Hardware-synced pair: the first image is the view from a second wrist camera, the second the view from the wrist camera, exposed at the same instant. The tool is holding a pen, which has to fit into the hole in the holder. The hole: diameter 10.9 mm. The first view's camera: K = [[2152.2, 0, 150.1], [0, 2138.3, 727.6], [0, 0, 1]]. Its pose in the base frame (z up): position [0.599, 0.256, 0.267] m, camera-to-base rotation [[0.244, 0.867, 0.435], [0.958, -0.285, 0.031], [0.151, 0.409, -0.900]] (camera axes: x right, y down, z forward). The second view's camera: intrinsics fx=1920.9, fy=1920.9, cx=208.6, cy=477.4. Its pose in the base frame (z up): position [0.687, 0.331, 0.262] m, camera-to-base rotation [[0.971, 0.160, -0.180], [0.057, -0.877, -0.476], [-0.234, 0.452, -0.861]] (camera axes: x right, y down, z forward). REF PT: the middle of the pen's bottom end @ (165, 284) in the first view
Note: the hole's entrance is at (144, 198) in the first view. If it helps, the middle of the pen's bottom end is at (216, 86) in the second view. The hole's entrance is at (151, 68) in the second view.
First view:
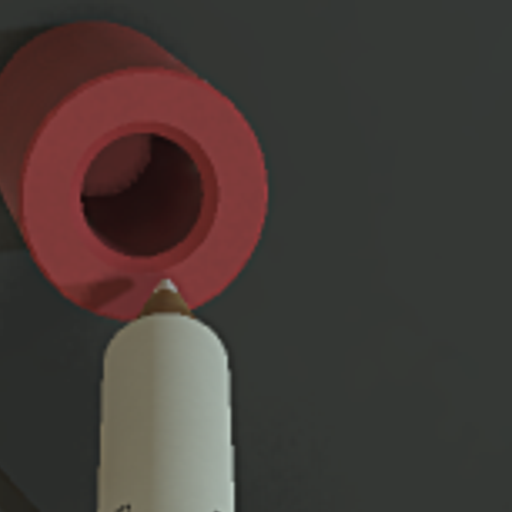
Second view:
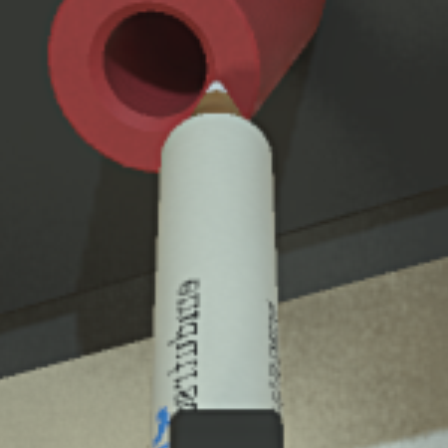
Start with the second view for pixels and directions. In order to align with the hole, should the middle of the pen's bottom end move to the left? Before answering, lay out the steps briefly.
Leading end at (216, 86), hole at (151, 68)
Gap along the axis ≈ 2.4 mm
Pushed straight in, it lands at (222, 79)
Its miss has a component of 70.4 px to the right
Scale that way ≈ 9.7 px/mm
Offset = 70.4 / 9.7 = 7.3 mm
Final answer: yes
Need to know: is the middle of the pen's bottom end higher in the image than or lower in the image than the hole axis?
lower
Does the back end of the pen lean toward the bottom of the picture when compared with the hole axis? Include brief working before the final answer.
Leading end at (216, 86)
30 mm back along its center line: (216, 258)
If it were straight, that would be at (135, 183)
The difference has a component of 74.9 px toward the bottom of the picture
At about 10.99 px/mm, that's 74.9 / 10.99 = 6.8 mm
Its back end leans asin(6.8 / 30) = 13° that way, so its leading end points toward the top of the picture
Final answer: yes
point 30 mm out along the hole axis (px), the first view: (203, 272)
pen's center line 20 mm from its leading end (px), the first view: (165, 406)
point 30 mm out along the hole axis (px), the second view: (62, 160)
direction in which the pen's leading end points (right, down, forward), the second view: [0.00, -0.65, 0.76]
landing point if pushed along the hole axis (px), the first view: (161, 278)
